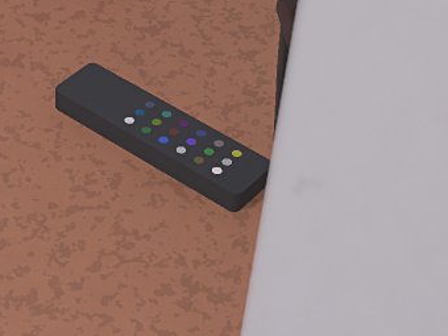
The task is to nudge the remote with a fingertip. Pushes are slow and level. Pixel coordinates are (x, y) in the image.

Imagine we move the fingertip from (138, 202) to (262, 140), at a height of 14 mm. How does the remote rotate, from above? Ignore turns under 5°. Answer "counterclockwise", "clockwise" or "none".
counterclockwise
